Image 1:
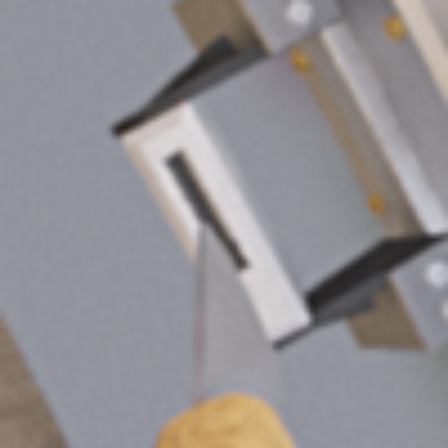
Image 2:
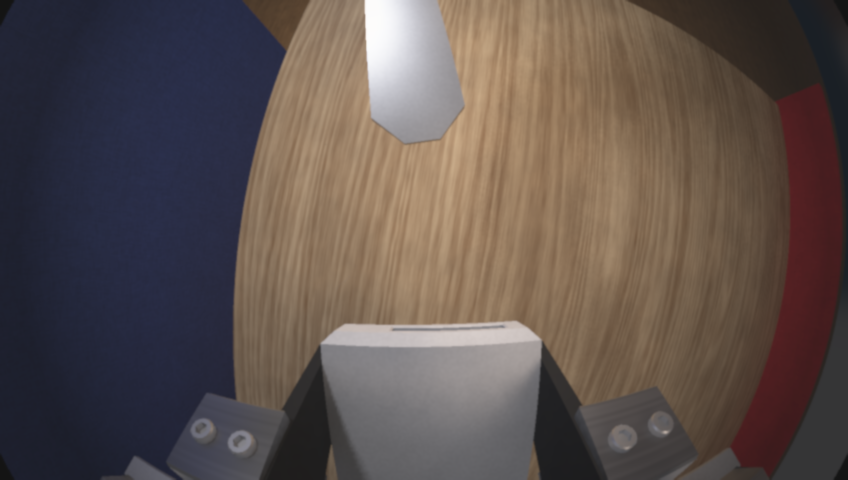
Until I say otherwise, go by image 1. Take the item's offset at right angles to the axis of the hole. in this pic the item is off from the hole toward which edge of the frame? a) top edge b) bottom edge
b
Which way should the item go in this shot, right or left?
It should go left.
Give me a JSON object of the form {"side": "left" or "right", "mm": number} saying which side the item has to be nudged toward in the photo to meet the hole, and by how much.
{"side": "left", "mm": 5.2}
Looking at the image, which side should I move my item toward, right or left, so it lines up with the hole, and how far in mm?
Left, 5.2 mm
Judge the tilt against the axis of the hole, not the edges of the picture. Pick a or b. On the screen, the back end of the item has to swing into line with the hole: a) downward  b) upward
b
